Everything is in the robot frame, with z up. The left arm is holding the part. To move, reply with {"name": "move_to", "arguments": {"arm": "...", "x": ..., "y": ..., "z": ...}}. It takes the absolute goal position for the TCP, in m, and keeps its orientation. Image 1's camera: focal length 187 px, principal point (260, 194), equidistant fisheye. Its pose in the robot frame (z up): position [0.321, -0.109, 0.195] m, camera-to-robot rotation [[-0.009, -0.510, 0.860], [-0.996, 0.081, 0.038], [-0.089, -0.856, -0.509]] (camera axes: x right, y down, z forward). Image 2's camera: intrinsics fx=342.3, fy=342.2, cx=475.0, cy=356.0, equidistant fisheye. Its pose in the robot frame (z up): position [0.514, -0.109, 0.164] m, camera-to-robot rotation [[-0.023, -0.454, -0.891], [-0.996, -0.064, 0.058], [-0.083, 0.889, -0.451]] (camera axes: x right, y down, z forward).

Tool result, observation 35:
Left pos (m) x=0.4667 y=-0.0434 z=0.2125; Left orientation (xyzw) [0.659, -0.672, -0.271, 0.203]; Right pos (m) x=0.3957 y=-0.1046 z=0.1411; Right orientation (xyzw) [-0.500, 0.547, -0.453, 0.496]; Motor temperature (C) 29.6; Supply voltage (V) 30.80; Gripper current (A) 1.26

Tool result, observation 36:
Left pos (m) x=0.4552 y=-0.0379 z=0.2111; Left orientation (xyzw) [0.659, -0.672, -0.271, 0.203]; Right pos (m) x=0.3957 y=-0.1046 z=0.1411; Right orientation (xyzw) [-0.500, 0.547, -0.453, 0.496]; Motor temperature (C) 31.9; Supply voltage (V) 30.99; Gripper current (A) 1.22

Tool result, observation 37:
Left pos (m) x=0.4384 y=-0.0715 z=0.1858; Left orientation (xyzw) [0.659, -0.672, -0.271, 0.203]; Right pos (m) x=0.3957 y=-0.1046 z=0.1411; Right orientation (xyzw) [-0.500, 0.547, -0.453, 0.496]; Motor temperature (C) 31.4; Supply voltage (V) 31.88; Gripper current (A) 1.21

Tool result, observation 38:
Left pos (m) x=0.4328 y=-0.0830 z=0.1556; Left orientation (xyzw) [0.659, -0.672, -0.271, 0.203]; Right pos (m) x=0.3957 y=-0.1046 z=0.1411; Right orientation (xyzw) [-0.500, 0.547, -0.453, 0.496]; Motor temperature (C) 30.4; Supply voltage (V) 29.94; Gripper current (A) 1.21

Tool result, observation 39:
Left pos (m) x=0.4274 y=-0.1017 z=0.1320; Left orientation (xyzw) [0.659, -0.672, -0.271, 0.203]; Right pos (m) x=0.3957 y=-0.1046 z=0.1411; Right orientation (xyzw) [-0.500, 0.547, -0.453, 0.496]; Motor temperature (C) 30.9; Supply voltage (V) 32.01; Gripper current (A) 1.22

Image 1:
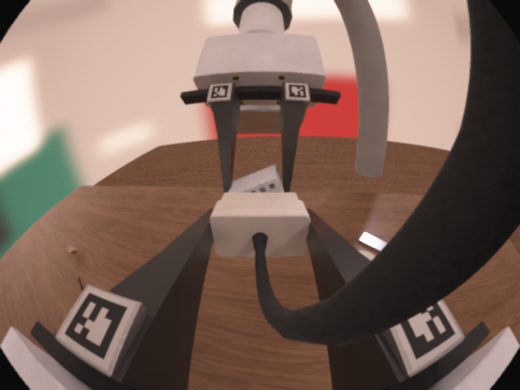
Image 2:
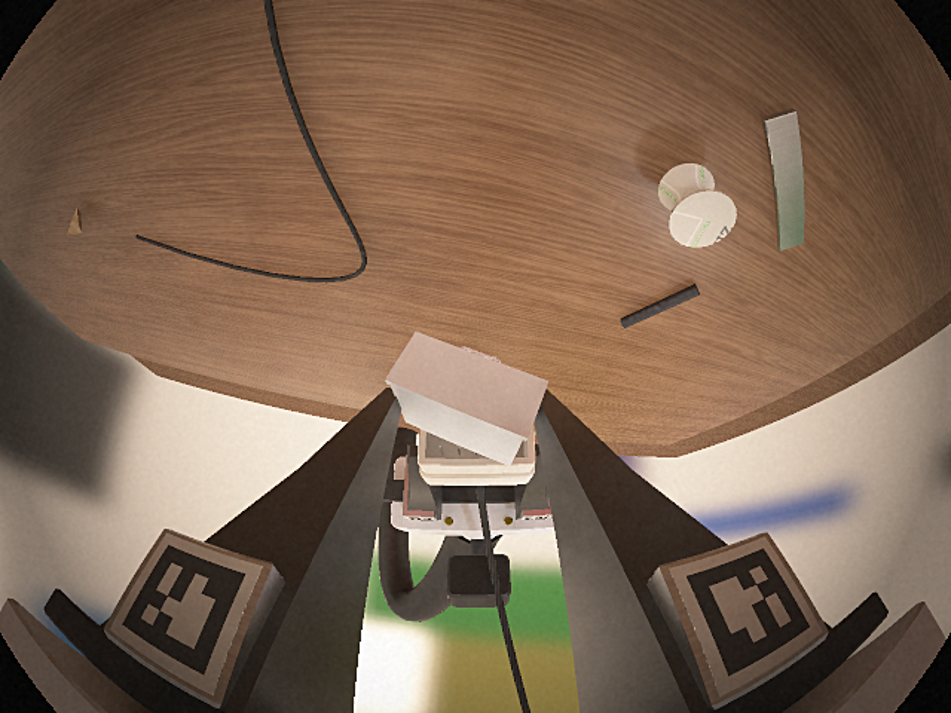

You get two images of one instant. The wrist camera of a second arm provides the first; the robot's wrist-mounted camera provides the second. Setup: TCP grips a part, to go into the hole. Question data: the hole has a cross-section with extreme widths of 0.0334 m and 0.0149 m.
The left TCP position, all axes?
x=0.4274 y=-0.1017 z=0.1320
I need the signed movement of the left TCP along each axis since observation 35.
x=-0.0393 y=-0.0583 z=-0.0805
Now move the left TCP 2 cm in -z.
{"name": "move_to", "arguments": {"arm": "left", "x": 0.4274, "y": -0.1017, "z": 0.1120}}
